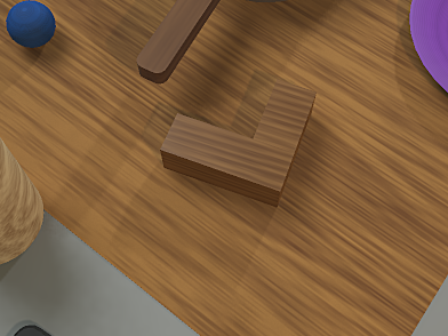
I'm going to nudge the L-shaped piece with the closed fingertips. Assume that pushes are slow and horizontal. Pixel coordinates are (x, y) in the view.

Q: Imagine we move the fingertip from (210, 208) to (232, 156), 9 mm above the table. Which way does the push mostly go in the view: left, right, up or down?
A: up

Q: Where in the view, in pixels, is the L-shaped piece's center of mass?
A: (248, 146)

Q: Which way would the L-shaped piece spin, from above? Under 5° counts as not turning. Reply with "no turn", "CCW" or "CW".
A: CW
